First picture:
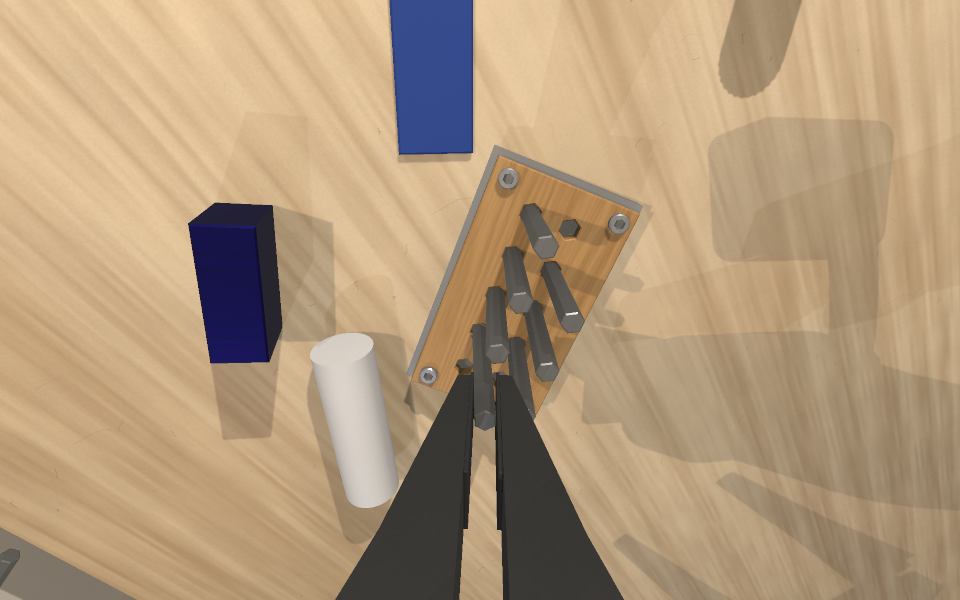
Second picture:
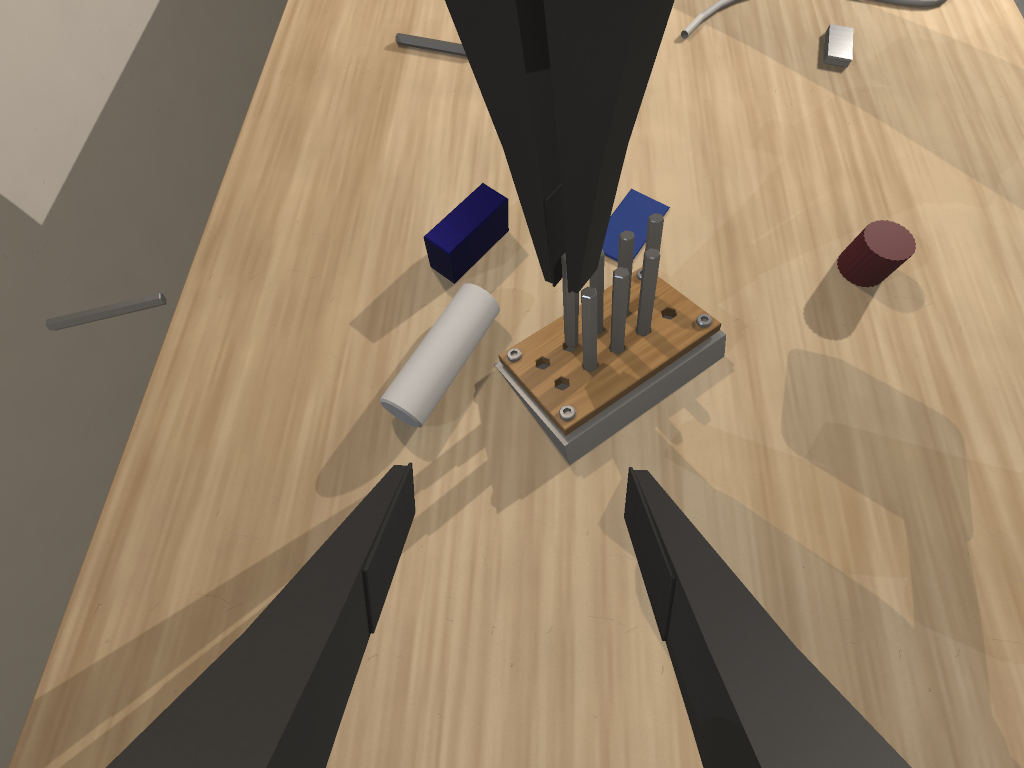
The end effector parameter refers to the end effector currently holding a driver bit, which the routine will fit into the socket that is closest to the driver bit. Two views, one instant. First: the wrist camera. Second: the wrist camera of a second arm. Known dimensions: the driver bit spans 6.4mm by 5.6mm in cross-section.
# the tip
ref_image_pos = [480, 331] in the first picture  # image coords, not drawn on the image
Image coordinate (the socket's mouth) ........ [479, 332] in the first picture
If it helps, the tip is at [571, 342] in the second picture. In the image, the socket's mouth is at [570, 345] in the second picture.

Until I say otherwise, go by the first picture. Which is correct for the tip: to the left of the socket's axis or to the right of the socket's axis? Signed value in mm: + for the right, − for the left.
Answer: 0.3
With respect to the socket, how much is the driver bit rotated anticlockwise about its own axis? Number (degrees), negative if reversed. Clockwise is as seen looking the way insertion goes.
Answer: 21
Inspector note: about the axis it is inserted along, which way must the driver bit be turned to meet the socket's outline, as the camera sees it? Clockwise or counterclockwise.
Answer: clockwise
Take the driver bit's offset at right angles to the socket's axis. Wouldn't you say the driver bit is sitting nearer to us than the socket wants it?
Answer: Yes
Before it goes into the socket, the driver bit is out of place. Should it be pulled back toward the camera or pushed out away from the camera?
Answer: Pushed out
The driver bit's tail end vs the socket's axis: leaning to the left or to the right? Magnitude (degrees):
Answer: 2° right
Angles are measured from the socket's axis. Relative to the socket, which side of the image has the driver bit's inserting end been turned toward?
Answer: Left
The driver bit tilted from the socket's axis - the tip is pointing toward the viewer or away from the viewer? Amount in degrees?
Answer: 1° toward
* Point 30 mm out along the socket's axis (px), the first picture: [477, 373]
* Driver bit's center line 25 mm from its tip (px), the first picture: [482, 366]
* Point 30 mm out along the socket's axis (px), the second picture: [567, 300]
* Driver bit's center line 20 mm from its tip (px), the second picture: [571, 314]
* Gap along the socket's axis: 1.5 mm
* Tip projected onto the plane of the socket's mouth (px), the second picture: [571, 344]
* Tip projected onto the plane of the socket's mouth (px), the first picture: [480, 330]
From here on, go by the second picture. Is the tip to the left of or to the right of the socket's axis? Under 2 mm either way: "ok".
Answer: ok
